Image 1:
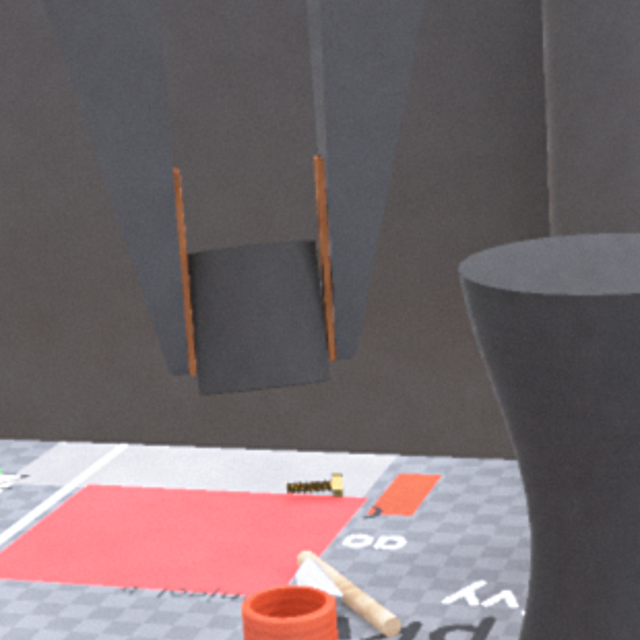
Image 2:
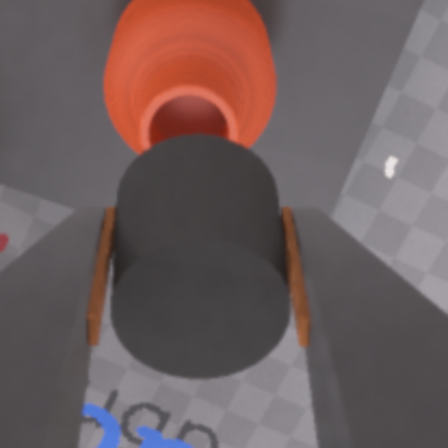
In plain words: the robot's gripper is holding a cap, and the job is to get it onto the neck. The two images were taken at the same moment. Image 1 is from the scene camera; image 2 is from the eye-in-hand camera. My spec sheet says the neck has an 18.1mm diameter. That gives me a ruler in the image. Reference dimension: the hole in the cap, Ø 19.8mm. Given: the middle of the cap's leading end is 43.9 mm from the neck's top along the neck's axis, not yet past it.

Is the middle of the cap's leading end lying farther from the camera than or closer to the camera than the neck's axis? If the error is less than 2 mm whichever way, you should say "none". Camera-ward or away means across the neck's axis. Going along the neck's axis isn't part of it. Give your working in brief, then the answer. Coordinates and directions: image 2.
Image 2: leading end at (197, 202), neck at (188, 134)
Image 1: leading end at (265, 387), neck at (288, 602)
Let g be the gap along the axis, d the offset away from image 2's camera, and s the offset to the right in image 2
s ≈ 1.6 mm
In image 2 it looks 10.0 mm out along the axis: 0.3 g + 0.95 d - 0.01 s = 10.0
In image 1 it looks 39.2 mm out along the axis: 0.92 g + 0.39 d - 0.03 s = 39.2
Solving: g = 44.1 mm, d = -3.4 mm
=> Closer
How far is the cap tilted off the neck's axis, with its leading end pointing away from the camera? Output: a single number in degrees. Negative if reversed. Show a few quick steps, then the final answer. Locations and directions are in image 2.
Leading end at (197, 202)
20 mm back along its center line: (200, 286)
If it were straight, that would be at (197, 254)
The difference has a component of 34.1 px farther from the camera
At about 6.78 px/mm, that's 34.1 / 6.78 = 5.0 mm
Its back end leans asin(5.0 / 20) = 14° that way, so its leading end points closer to the camera
=> -14
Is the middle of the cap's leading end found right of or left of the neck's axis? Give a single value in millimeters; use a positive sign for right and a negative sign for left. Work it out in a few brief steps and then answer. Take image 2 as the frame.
Leading end at (197, 202), neck at (188, 134)
Gap along the axis ≈ 43.9 mm
Pushed straight on, it lands at (197, 117)
Its miss has a component of 8.7 px right
Scale that way ≈ 5.51 px/mm
Offset = 8.7 / 5.51 = 1.6 mm
=> +1.6
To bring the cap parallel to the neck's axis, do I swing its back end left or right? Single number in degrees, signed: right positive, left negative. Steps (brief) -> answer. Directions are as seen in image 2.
Leading end at (197, 202)
20 mm back along its center line: (200, 286)
If it were straight, that would be at (197, 254)
The difference has a component of 3.4 px right
At about 7.36 px/mm, that's 3.4 / 7.36 = 0.5 mm
Its back end leans asin(0.5 / 20) = 1° that way, so its leading end points left
=> -1
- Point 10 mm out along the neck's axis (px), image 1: (284, 553)
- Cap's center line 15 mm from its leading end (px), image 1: (256, 306)
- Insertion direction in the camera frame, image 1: [0.07, 0.96, 0.29]
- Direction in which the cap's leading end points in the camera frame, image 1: [0.11, 0.99, 0.04]
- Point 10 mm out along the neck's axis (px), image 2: (188, 151)
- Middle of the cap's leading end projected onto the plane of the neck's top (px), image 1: (281, 609)
